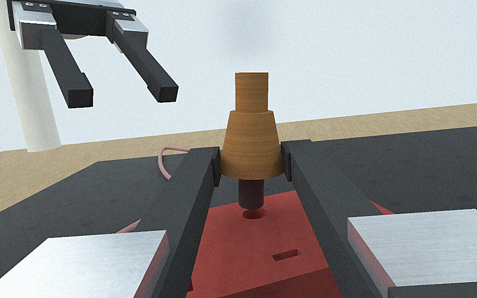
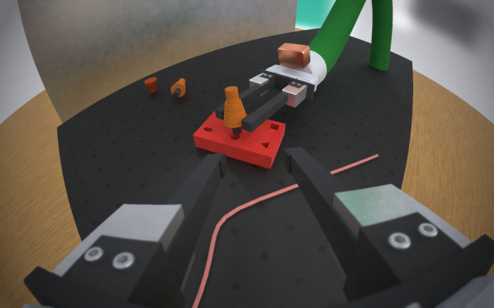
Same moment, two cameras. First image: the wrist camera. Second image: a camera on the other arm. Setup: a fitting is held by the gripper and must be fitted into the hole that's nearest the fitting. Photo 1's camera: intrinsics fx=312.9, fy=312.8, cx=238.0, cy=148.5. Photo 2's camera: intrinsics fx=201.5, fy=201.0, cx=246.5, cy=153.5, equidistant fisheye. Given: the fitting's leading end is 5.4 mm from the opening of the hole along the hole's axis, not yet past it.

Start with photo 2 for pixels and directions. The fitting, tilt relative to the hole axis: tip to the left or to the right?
Right
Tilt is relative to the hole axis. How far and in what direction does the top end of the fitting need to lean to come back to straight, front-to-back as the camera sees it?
4° toward the camera
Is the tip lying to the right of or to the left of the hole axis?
Right
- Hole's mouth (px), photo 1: (254, 213)
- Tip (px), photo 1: (251, 204)
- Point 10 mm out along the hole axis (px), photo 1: (252, 191)
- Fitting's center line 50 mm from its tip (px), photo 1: (251, 80)
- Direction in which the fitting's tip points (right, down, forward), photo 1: [0.01, 0.97, 0.23]
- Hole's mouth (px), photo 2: (235, 136)
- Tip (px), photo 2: (237, 132)
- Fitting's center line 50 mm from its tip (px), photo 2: (231, 91)
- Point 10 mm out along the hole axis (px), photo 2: (235, 129)
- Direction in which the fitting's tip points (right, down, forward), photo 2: [0.09, 0.74, 0.67]
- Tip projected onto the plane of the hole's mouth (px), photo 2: (237, 135)
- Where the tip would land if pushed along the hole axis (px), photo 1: (252, 216)
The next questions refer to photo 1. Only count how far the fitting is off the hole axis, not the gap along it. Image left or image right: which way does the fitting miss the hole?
Image left
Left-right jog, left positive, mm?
-1 mm
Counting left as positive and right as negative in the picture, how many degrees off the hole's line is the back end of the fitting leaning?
-6°
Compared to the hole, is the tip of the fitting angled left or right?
Left.
